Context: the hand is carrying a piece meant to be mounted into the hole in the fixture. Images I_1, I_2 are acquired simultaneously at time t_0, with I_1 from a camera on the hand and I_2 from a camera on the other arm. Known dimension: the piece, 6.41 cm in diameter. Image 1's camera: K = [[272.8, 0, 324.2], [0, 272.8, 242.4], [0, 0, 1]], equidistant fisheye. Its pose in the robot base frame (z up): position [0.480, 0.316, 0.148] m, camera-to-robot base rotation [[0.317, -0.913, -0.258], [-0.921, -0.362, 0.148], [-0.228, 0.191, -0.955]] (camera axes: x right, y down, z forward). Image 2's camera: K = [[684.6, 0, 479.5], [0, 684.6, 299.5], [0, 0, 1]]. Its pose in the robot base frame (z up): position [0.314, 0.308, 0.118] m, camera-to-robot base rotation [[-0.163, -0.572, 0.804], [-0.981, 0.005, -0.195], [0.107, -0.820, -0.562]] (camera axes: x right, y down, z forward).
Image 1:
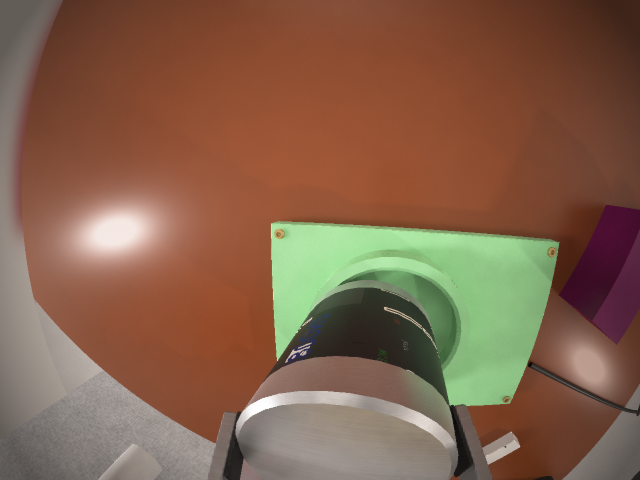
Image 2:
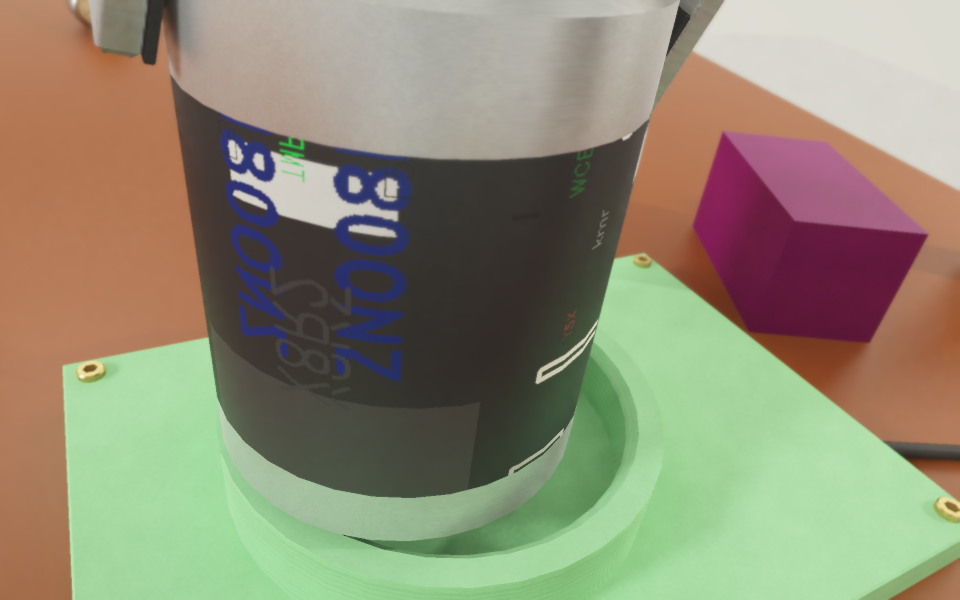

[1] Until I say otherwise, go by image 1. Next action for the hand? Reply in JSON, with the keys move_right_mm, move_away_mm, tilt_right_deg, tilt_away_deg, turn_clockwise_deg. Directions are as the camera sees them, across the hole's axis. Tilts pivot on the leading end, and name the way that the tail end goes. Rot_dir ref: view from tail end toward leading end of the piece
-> {"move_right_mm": 9.9, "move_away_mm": -0.3, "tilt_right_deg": 0, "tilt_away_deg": 0, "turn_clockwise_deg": 0}
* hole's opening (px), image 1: (387, 338)
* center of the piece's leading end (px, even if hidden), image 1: (368, 337)
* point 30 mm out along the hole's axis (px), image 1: (385, 375)
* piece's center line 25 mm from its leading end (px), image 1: (363, 366)
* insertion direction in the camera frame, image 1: [0.23, -0.19, 0.95]
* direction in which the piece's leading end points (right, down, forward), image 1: [0.23, -0.19, 0.95]
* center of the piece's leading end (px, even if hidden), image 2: (401, 403)
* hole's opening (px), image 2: (447, 389)
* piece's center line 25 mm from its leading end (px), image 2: (407, 294)
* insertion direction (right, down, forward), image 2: [-0.11, 0.82, 0.56]
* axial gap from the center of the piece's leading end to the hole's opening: 0.1 mm
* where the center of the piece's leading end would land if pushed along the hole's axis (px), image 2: (401, 403)
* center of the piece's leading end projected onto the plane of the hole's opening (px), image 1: (368, 337)
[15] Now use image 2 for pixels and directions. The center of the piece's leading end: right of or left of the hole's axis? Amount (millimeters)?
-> 8.6 mm left
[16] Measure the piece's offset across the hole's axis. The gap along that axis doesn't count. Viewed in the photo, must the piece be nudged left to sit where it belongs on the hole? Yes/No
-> No
